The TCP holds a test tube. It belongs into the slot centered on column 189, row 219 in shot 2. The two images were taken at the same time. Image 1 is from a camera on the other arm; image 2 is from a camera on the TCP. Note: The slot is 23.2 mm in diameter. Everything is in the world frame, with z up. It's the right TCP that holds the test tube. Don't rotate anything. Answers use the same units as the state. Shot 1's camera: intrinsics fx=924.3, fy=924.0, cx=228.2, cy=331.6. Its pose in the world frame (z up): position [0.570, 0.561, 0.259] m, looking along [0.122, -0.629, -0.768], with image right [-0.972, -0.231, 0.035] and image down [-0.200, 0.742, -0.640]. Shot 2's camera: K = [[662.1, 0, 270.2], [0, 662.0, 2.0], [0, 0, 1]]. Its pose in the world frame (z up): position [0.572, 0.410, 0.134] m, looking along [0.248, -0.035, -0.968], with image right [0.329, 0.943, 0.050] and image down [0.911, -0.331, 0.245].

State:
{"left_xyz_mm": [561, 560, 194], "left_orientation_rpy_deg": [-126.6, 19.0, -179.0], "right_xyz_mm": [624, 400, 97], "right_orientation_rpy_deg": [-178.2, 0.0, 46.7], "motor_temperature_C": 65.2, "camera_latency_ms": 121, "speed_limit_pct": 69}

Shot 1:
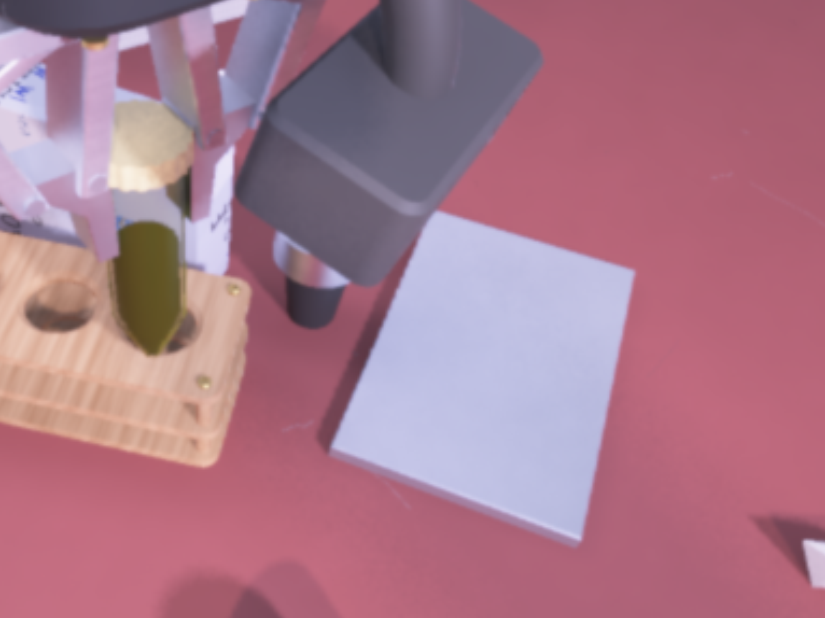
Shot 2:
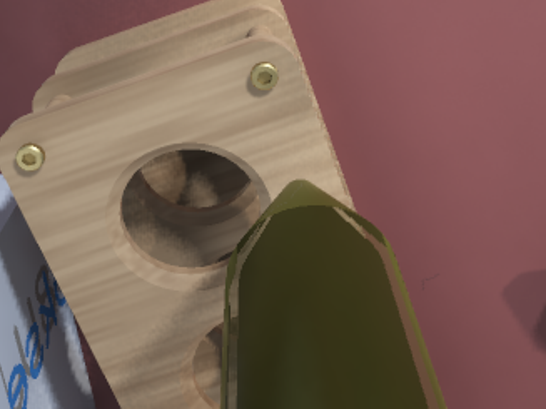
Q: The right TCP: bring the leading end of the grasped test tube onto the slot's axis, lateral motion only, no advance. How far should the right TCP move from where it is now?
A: [3, -19, 0]
